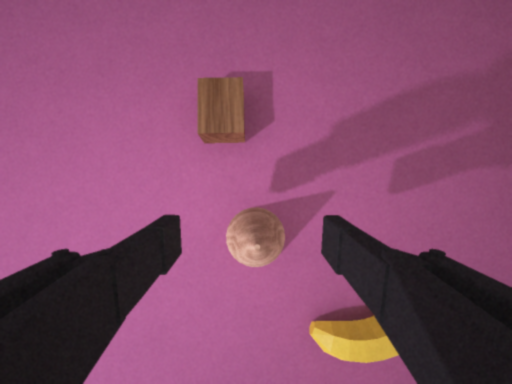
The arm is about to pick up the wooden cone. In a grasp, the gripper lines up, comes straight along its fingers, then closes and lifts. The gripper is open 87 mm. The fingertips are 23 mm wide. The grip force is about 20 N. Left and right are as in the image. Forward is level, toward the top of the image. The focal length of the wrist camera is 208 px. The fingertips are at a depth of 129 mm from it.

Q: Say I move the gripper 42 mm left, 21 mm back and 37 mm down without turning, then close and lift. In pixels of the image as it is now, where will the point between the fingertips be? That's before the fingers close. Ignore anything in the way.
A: (198, 257)

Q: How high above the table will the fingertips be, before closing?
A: 30 mm

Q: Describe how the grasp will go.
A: A finger hits the wooden cone on the way in.
